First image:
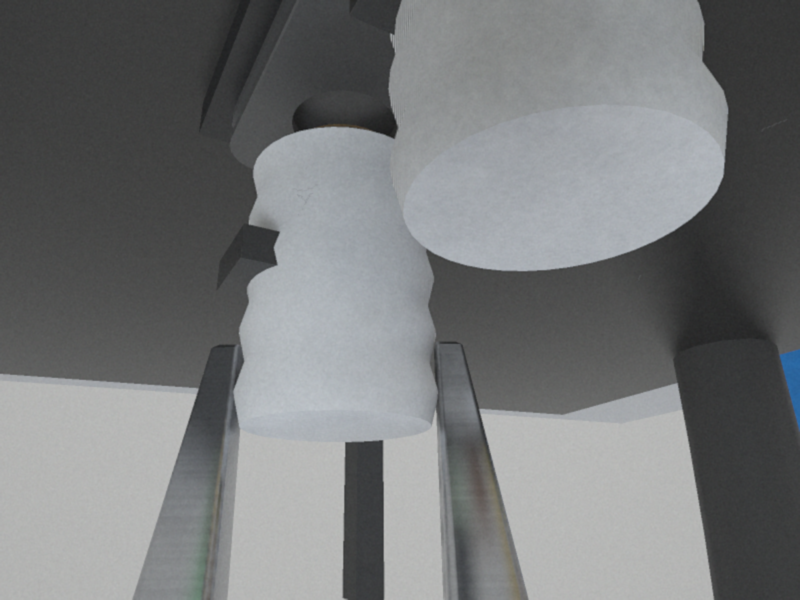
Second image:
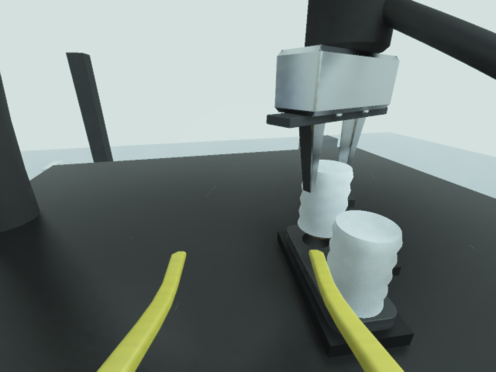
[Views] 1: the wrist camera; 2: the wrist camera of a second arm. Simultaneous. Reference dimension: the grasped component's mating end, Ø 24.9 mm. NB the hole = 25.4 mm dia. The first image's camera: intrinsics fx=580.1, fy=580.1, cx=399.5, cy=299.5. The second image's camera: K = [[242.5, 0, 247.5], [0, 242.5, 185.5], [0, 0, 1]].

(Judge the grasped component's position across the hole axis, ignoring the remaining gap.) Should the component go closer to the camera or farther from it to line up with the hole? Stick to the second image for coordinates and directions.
Farther
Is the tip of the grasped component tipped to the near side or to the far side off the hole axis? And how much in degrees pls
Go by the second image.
0 degrees
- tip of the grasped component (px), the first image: (343, 156)
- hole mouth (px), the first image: (344, 127)
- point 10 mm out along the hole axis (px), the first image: (344, 161)
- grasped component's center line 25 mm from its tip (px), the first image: (341, 253)
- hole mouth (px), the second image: (315, 239)
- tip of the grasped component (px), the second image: (319, 231)
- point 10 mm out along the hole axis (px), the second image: (317, 230)
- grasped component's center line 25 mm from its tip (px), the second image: (322, 207)
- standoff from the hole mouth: 10 mm
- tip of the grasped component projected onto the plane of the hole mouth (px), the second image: (317, 240)
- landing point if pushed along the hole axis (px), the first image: (344, 121)
